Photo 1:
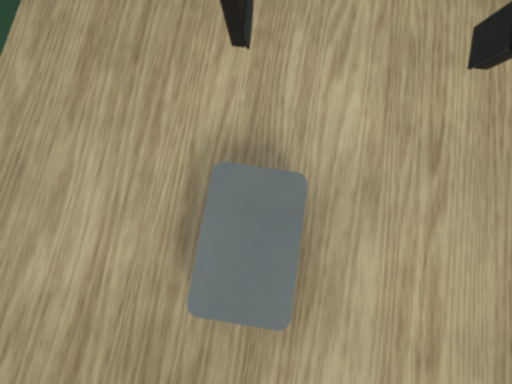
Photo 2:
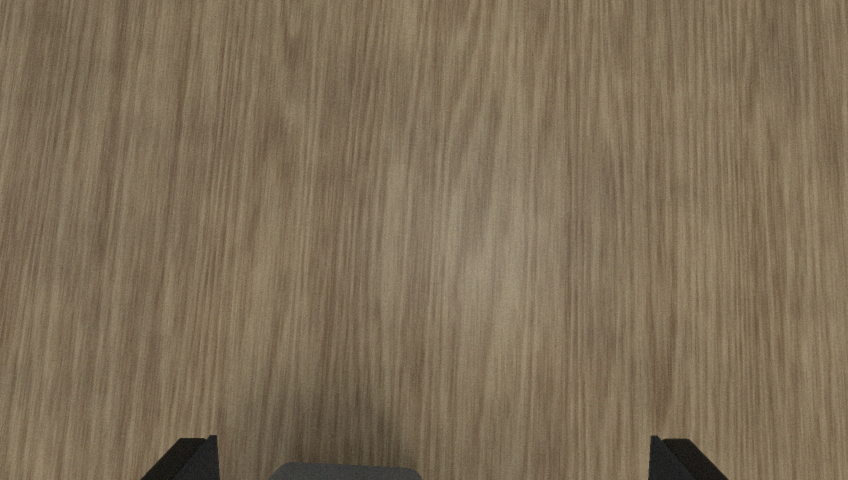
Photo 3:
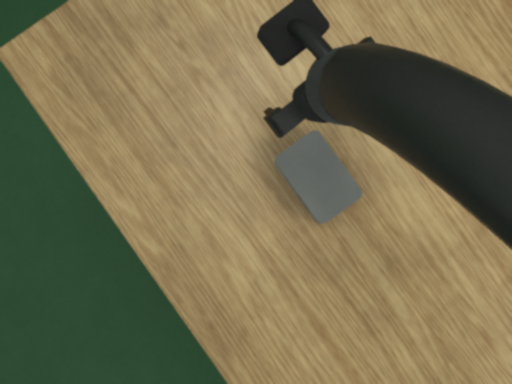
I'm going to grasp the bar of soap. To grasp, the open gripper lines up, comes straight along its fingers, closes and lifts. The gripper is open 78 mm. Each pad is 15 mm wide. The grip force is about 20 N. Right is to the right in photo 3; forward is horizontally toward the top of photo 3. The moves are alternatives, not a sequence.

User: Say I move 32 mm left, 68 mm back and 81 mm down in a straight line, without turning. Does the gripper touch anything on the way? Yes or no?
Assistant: Yes

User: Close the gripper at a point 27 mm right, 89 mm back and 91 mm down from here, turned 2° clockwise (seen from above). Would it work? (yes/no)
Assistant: yes

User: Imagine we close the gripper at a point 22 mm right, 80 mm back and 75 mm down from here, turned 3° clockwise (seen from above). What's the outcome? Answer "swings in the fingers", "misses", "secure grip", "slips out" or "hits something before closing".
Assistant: secure grip

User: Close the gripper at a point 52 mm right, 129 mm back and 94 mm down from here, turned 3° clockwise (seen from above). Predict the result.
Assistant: The fingers miss it, and close on air.

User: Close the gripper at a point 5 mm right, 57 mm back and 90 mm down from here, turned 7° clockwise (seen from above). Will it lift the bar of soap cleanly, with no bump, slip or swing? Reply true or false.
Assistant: true

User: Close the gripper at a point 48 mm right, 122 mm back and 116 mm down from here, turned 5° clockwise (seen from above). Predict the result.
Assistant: A finger hits the table on the way in.

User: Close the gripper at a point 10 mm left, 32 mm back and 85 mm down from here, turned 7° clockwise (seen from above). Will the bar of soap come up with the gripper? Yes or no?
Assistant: No

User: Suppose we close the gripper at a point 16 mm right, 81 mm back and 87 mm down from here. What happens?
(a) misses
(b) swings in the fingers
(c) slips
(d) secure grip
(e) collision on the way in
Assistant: d

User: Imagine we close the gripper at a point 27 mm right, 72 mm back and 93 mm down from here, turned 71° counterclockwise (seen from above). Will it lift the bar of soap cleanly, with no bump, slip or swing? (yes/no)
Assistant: no

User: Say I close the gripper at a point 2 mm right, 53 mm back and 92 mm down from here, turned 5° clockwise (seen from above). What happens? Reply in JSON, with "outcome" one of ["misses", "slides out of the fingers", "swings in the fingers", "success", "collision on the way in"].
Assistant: {"outcome": "success"}

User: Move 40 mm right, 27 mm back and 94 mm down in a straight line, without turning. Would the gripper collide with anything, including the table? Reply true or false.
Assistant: true

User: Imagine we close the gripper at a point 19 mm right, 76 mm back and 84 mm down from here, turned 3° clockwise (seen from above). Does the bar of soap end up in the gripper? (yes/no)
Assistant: yes
